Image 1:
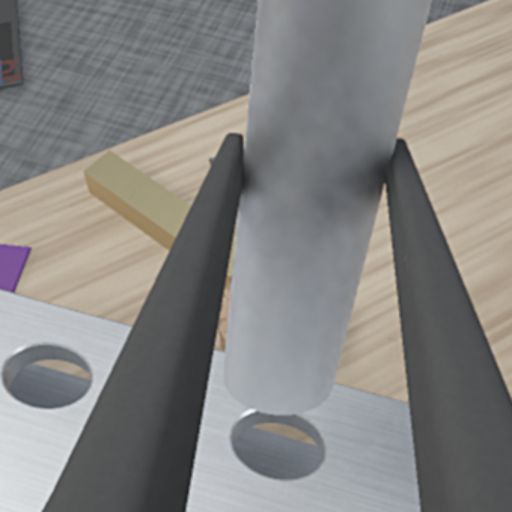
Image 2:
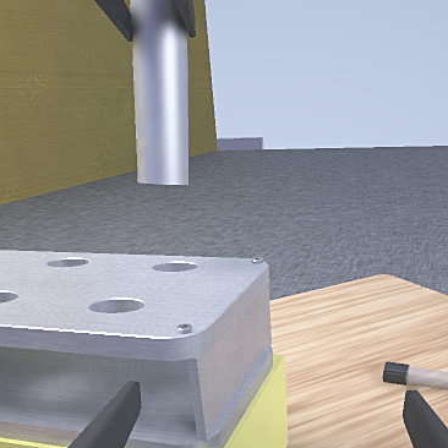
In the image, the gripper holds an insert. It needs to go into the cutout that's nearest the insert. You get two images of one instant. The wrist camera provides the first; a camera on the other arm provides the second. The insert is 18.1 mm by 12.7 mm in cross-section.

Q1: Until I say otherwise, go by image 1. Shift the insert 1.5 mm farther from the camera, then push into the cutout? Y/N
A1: No. Tilt the insert's back end 6° left and 6° closer to the camera, pivoting on its tip. Roll it 14° clockwise, as seen from its back end. Then make that move, and slide it straight in.
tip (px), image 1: (278, 378)
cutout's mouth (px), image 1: (278, 442)
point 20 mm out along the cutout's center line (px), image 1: (277, 398)
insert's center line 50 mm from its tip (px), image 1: (315, 165)
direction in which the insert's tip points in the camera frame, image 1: [-0.12, 0.74, 0.66]
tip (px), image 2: (163, 183)
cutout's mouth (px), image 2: (174, 266)
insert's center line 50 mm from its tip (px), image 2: (159, 20)
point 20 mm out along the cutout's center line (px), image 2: (167, 213)
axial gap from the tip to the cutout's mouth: 30.9 mm
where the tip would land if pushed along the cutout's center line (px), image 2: (174, 267)
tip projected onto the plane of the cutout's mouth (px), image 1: (279, 450)
